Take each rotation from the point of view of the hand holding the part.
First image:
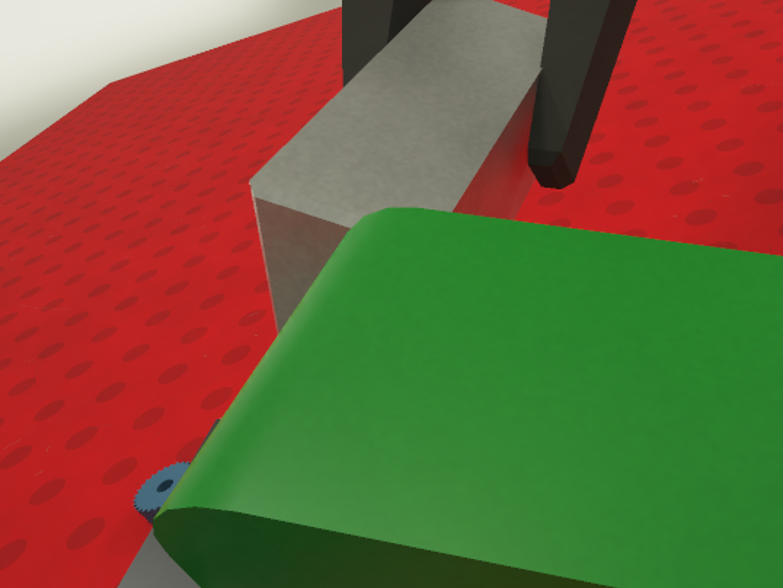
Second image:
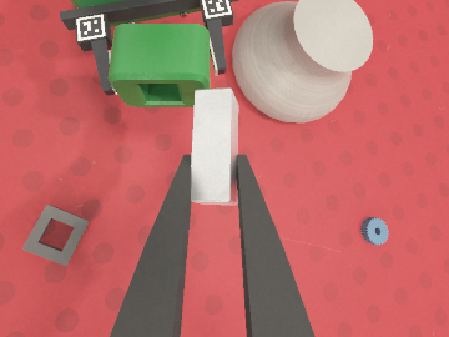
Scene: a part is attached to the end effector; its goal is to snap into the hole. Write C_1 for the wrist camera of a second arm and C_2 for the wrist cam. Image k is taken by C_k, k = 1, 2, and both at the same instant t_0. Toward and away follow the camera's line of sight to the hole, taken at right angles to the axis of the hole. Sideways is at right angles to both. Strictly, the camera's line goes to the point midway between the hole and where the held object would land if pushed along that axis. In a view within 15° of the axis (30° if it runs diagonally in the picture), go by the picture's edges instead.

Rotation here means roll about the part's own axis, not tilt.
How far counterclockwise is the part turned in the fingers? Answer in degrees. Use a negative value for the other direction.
+12

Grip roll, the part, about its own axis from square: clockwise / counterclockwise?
counterclockwise
